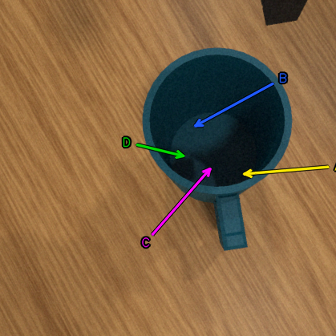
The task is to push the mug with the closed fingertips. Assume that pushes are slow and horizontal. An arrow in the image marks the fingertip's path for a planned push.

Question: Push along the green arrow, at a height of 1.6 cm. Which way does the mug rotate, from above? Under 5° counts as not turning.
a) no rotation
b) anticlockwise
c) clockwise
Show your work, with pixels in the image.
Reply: The push goes from [137, 144] to [183, 155].
In the image, it goes mostly right.
The center of mass is at [215, 153]. Projected to the push's height, it's at [214, 160].
The push's line passes through the center of mass.
Pushing right, through the center of mass, slides it with almost no turn.
Answer: a
